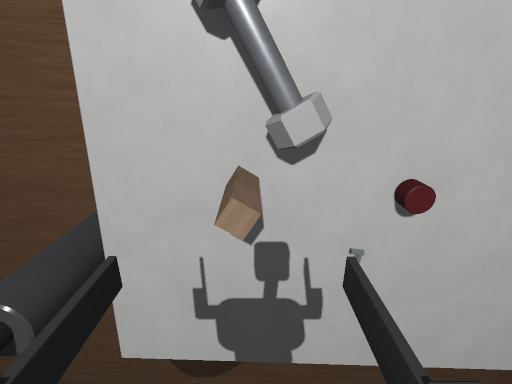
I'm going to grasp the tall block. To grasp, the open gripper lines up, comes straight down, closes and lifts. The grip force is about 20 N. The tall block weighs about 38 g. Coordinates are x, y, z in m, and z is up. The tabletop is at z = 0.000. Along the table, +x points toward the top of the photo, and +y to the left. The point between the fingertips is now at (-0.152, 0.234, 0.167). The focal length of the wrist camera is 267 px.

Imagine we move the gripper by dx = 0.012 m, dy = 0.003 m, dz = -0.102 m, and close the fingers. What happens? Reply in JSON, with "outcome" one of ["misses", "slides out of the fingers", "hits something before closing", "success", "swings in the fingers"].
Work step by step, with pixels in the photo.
Open fingertips: (172, 181) and (303, 182)
Their height above the table: 0.065 m
Way in: clear.
The fingers overlap it by 0.028 m from their tips.
They meet a corner or a slope.
That's too steep for friction to hold.
Answer: {"outcome": "slides out of the fingers"}

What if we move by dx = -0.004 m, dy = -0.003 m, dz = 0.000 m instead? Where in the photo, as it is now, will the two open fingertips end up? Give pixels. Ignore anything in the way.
(128, 277) and (349, 277)

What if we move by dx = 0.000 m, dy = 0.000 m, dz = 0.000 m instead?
(120, 270) and (343, 270)
